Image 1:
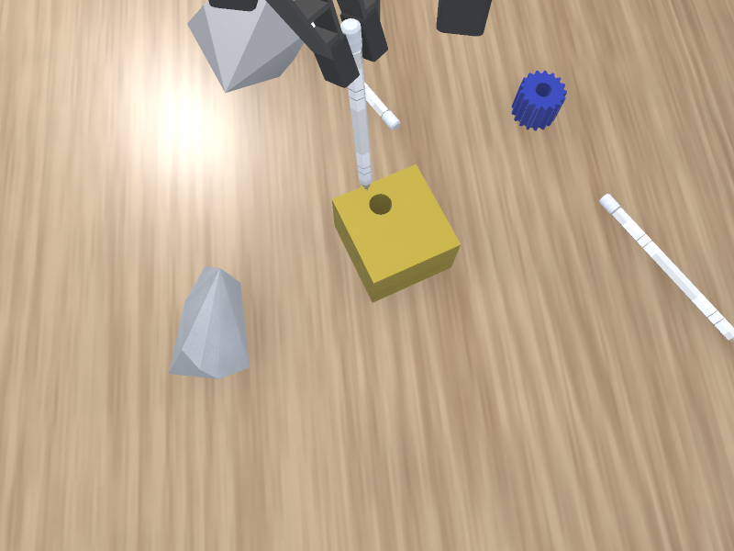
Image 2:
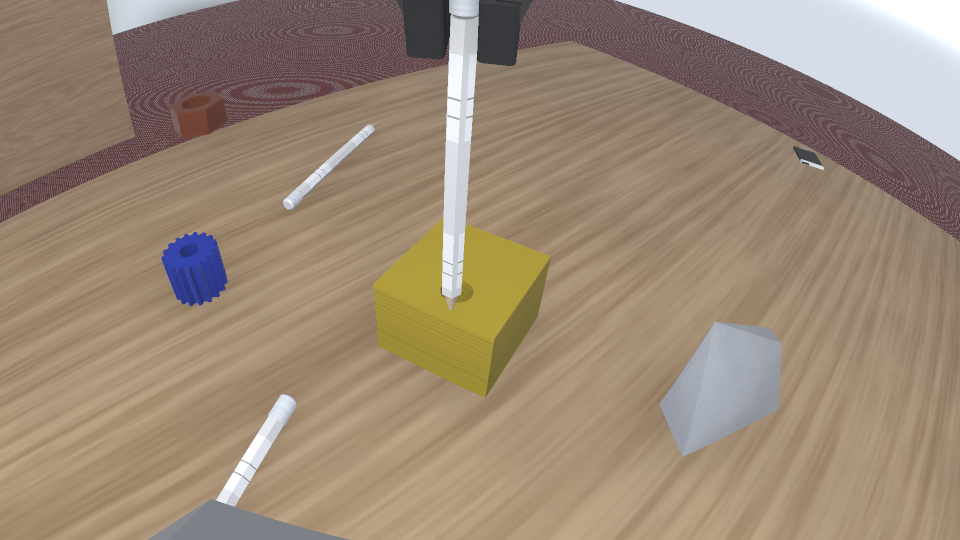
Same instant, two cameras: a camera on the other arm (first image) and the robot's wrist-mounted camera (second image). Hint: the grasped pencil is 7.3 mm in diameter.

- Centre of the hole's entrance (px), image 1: x=380, y=204
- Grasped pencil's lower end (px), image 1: x=366, y=189
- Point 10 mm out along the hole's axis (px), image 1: x=381, y=195
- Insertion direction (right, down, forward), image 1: [-0.01, 0.33, 0.95]
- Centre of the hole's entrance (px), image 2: x=456, y=291
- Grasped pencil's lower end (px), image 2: x=450, y=309
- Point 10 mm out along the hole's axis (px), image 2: x=458, y=270
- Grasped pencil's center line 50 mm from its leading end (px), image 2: x=455, y=193
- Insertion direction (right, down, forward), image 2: [-0.08, 0.75, 0.66]
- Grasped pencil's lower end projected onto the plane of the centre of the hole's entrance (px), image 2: x=450, y=311
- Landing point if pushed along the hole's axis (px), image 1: x=366, y=190
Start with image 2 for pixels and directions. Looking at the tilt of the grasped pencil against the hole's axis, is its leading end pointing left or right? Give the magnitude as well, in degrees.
Right, 1°
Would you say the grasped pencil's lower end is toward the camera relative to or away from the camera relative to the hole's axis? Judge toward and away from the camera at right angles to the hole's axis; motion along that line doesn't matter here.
Toward
